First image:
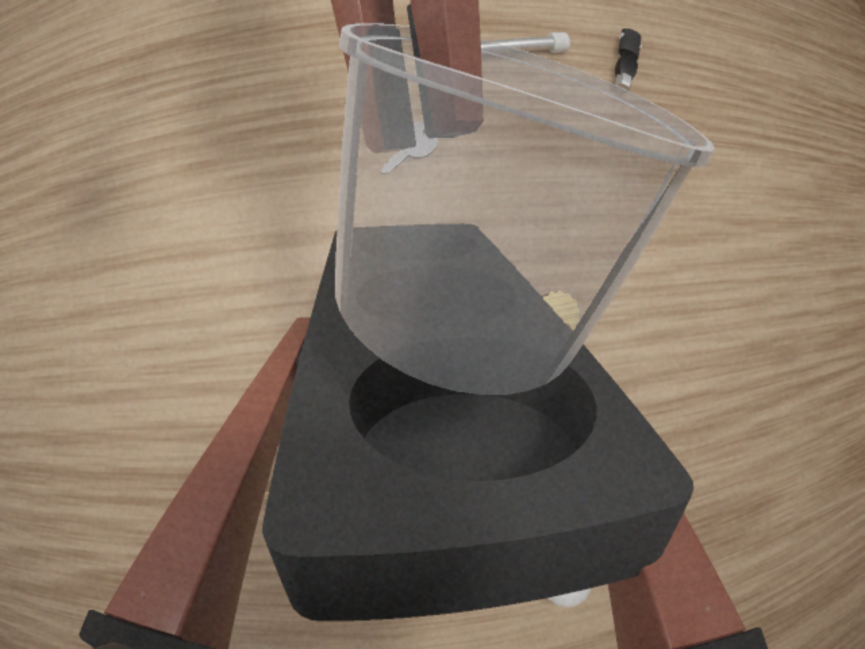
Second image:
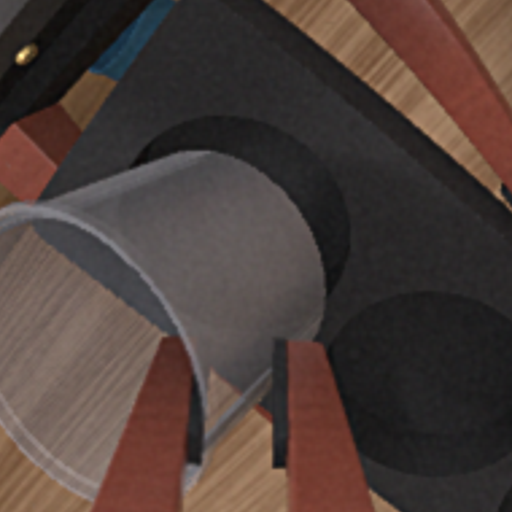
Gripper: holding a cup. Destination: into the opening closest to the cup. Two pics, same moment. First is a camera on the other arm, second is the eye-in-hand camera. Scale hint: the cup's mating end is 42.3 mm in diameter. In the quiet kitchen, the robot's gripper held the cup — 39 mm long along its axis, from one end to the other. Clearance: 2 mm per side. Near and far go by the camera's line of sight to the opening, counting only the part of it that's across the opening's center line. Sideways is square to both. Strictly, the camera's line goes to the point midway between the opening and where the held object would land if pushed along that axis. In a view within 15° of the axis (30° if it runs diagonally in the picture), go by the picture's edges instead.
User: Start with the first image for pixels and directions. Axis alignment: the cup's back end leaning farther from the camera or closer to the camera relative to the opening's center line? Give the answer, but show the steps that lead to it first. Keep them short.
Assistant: If it were straight, the cup would be seen about 68° from end-on
It's seen about 55° from end-on
Its back end leans 68 - 55 = 13° closer to the camera, so its leading end points farther from the camera
Answer: Closer
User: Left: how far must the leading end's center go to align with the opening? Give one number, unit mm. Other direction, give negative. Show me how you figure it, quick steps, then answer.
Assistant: Leading end at (461, 297), opening at (473, 393)
Gap along the axis ≈ 19.2 mm
Pushed straight in, it lands at (458, 392)
Its miss has a component of 15.7 px left
Scale that way ≈ 5.33 px/mm
Offset = 15.7 / 5.33 = 2.9 mm
Answer: -2.9
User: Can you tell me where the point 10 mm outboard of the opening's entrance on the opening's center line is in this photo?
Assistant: (476, 346)
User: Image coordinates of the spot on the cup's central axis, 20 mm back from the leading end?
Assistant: (495, 191)
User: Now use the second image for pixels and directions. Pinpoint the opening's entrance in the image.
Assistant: (231, 228)
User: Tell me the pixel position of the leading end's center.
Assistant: (218, 266)
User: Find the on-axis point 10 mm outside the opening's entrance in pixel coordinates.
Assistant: (219, 251)
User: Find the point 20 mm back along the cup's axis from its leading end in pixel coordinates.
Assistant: (148, 313)
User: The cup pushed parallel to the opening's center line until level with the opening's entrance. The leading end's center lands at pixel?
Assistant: (243, 221)
